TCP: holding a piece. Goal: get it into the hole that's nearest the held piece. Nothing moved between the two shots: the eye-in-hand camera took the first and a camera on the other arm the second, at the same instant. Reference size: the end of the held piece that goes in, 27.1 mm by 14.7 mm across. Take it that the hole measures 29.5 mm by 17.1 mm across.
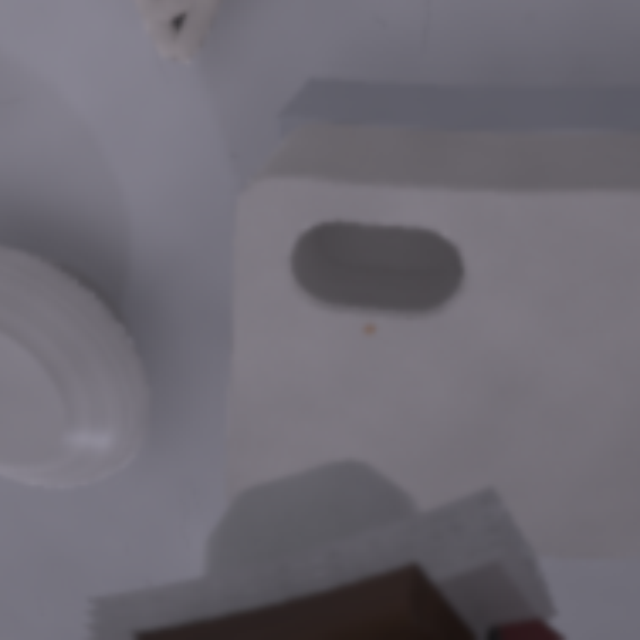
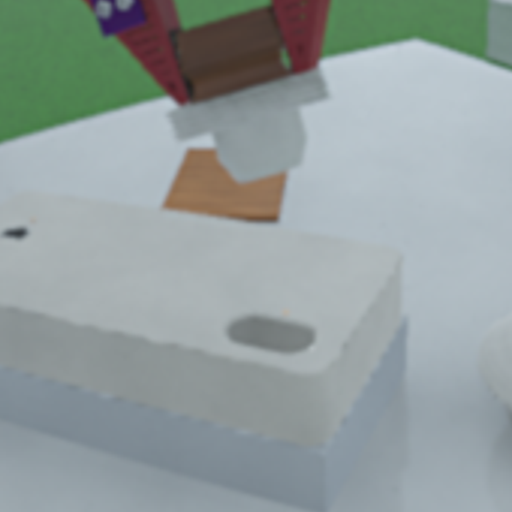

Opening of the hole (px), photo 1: (374, 270)
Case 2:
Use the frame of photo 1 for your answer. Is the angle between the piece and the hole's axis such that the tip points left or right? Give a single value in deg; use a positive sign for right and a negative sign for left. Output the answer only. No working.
-21
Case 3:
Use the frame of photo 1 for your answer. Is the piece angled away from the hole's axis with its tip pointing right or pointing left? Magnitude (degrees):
Left, 21°
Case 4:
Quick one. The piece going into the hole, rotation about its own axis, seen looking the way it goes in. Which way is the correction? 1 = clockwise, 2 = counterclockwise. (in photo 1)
1
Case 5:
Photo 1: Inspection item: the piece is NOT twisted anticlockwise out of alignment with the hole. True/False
False
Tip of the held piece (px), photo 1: (306, 496)
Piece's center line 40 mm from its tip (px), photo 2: (232, 43)
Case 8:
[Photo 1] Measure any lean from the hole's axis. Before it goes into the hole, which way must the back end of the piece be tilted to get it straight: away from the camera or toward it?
The back end must be tilted 4° toward the camera.
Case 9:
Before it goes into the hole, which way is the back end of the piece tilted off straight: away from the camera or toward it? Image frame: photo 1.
The back end is tilted 4° away from the camera.
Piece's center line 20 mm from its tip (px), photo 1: (319, 614)
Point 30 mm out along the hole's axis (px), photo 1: (336, 361)
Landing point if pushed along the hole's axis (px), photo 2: (278, 315)
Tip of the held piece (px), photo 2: (270, 172)
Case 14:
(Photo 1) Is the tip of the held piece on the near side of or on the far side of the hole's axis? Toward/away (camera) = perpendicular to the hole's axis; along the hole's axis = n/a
Far side
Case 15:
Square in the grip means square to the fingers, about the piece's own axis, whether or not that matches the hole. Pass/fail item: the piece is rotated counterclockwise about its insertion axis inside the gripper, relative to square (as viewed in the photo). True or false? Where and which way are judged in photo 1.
True
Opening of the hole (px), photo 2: (270, 332)
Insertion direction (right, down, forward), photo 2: [0.05, 0.81, 0.58]
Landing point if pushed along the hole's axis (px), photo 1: (379, 317)
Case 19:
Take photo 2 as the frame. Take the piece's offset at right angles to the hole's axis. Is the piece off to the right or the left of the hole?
It's off to the right.
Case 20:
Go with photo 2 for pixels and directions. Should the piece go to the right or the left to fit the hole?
It should go to the left.
